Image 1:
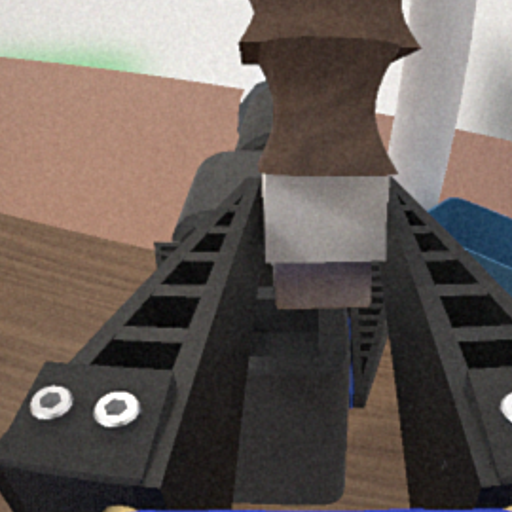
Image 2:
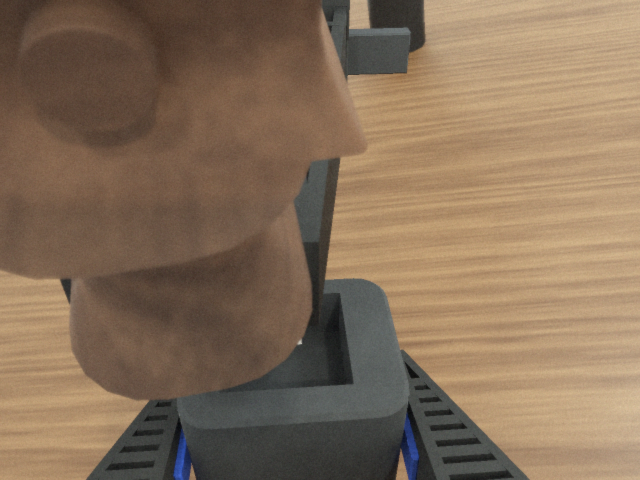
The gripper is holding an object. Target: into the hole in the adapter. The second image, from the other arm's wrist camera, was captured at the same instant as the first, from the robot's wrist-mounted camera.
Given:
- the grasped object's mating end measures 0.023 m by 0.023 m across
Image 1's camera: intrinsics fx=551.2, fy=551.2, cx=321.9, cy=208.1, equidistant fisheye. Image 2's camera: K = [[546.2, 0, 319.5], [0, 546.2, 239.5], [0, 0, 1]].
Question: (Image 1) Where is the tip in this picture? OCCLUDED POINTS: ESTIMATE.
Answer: [318, 295]

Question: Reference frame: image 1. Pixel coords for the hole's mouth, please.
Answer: [271, 325]

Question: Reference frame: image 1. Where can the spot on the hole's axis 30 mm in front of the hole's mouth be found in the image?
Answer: [265, 229]

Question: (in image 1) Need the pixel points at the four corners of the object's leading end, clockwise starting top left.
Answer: [274, 284], [351, 283], [367, 306], [278, 309]

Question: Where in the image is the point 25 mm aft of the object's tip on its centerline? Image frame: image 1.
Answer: [319, 200]

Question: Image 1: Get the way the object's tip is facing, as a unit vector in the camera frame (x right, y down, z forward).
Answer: [-0.01, 0.99, 0.14]

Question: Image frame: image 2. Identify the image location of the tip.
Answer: [218, 307]

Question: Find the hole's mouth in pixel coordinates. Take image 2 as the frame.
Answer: [285, 338]

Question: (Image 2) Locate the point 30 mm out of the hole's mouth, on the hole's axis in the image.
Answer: [278, 222]

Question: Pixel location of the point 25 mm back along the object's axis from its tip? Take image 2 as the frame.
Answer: [195, 235]

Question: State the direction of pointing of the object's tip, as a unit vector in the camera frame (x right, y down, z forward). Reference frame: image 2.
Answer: [-0.01, 0.56, 0.83]

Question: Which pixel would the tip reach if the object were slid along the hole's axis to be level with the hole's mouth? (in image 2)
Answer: [224, 342]

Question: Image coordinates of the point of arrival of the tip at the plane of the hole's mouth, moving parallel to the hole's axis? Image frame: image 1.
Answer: [318, 325]

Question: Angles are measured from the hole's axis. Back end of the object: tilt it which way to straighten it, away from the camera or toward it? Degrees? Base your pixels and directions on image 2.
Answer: Away from the camera, 18°

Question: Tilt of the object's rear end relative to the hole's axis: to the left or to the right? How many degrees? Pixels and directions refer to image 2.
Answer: 3 degrees left

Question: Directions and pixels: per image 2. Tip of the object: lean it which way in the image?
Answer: Left

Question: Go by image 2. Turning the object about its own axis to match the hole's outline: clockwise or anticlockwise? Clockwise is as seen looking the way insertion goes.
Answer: Clockwise

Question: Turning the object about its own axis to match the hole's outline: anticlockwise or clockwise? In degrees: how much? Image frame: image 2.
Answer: 7 degrees clockwise

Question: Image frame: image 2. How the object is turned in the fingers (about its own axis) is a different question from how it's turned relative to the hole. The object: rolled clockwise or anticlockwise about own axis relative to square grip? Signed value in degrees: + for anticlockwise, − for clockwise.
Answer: 7

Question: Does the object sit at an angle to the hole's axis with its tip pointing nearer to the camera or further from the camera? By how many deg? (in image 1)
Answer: 18 degrees nearer
